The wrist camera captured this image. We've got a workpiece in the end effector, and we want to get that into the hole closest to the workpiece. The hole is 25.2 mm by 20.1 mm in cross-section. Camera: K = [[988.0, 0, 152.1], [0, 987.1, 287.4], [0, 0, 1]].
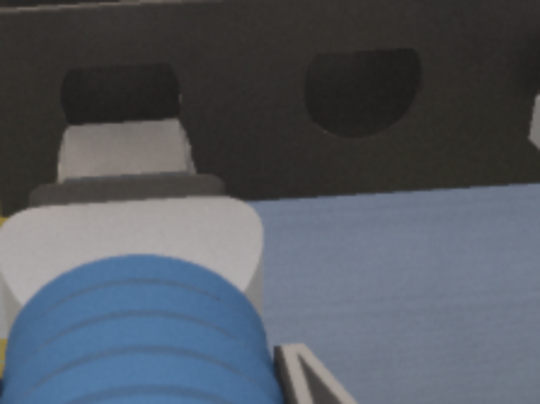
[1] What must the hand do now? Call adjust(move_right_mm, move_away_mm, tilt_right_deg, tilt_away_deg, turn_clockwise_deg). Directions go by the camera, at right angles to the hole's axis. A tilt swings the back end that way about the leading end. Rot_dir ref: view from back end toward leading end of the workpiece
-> adjust(-0.1, -0.3, 0, 0, 0)
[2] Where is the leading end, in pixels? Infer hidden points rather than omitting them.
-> (125, 156)
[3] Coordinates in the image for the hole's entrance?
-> (120, 100)
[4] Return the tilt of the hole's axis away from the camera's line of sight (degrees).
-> 20 deg
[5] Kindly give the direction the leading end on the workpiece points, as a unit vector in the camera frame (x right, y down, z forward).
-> [-0.05, -0.51, 0.86]
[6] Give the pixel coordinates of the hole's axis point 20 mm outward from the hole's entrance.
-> (123, 137)
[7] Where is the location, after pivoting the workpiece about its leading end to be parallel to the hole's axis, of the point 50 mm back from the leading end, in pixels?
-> (134, 297)
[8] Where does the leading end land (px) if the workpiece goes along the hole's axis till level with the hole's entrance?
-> (121, 101)
